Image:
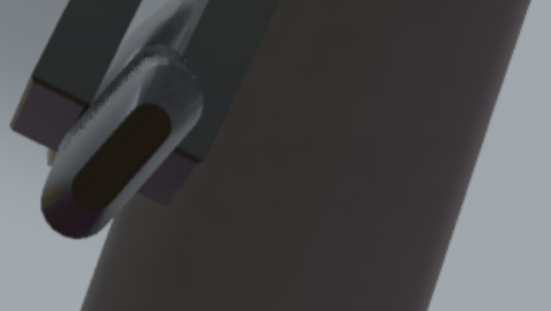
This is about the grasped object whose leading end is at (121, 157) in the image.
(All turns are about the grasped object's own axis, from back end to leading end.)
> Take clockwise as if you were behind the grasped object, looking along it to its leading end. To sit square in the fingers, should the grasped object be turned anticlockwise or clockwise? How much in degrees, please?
Clockwise, 15°
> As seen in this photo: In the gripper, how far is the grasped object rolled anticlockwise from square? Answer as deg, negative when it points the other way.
-15
